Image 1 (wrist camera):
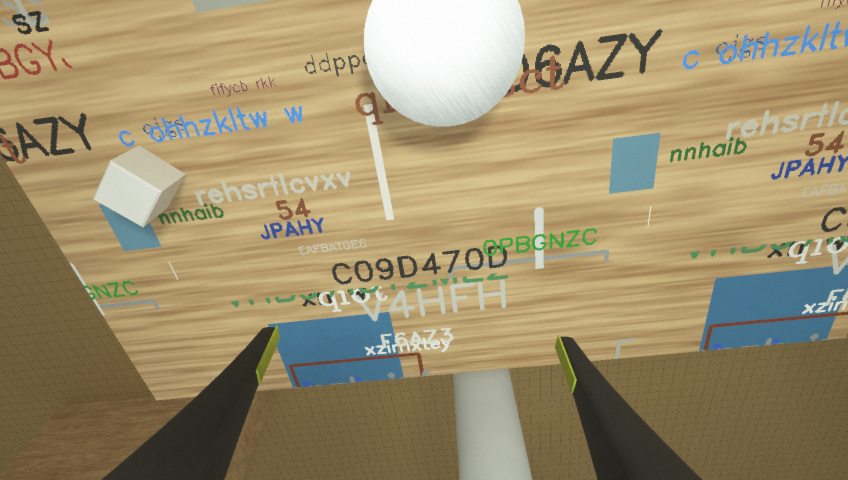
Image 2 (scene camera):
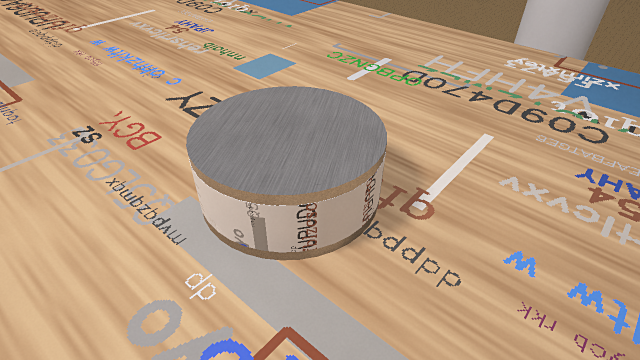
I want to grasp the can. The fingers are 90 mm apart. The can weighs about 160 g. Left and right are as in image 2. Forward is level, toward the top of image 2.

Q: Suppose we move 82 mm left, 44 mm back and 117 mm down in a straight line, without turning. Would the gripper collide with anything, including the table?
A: No.
